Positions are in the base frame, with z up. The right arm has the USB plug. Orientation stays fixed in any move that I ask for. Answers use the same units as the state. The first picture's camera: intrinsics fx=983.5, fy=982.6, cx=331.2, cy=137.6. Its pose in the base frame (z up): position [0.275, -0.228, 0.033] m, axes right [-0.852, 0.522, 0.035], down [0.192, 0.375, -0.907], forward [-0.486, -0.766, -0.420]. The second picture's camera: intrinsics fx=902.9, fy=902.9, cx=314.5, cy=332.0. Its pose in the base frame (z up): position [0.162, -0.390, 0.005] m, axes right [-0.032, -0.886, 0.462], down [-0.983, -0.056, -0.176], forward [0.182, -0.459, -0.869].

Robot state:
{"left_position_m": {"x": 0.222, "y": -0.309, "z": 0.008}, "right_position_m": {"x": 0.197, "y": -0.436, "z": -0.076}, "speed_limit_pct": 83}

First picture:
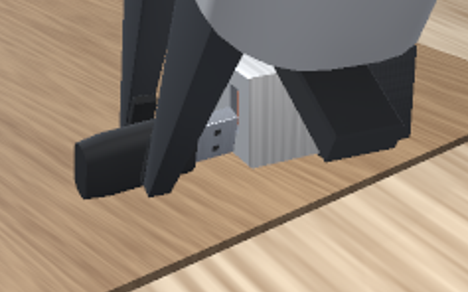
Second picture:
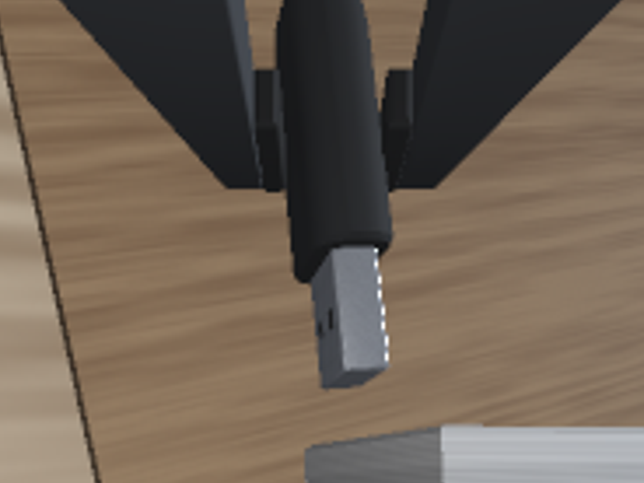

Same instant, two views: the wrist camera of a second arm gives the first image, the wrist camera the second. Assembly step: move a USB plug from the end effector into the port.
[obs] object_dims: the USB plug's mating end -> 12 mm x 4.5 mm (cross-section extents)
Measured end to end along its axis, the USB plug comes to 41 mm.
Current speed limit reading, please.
83%
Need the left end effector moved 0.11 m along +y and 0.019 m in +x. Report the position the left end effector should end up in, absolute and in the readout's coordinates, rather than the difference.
{"x": 0.241, "y": -0.199, "z": 0.008}
